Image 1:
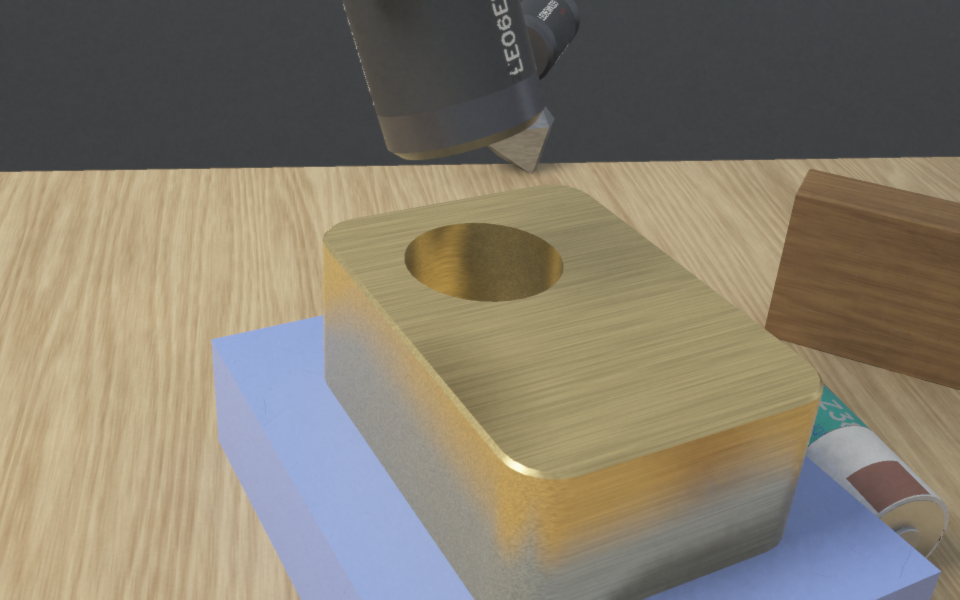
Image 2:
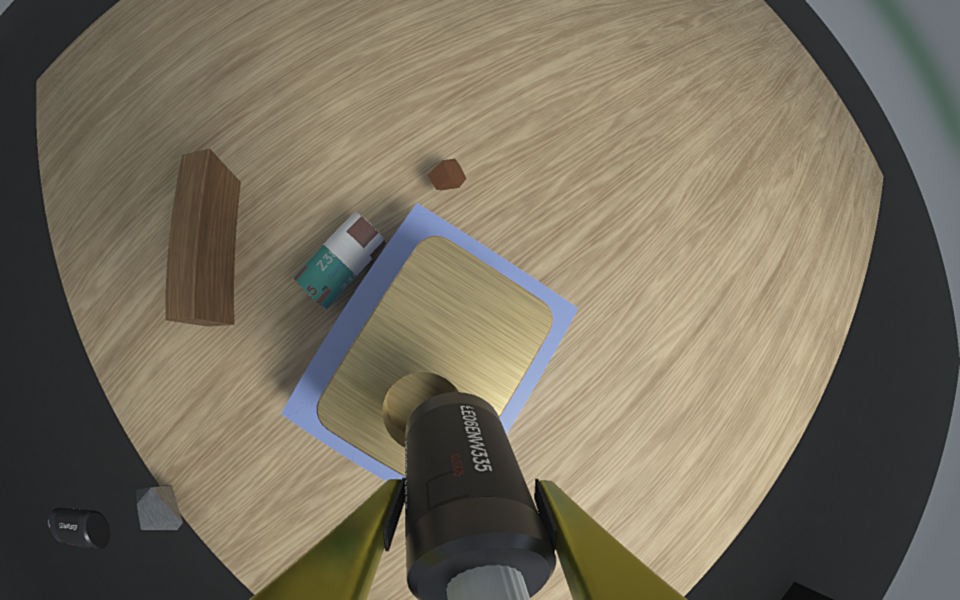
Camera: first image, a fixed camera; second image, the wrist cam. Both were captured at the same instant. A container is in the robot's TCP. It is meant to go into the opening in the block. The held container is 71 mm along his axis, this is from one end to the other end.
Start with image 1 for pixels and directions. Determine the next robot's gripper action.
Swing the container's tail end 19° right and 11° toward the camera, pivoting on its leading end. Shift the container 5 mm right and 7 mm away from the camera. Then guide it straight in.
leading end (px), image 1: (468, 135)
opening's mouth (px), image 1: (484, 259)
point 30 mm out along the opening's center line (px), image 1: (494, 125)
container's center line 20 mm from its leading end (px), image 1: (439, 31)
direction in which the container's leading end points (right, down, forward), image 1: [0.26, 0.91, 0.33]
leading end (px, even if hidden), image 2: (453, 430)
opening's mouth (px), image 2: (423, 413)
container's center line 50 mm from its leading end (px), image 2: (477, 553)
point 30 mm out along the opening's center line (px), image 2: (426, 428)
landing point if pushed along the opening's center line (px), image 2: (445, 414)
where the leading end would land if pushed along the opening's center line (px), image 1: (459, 275)
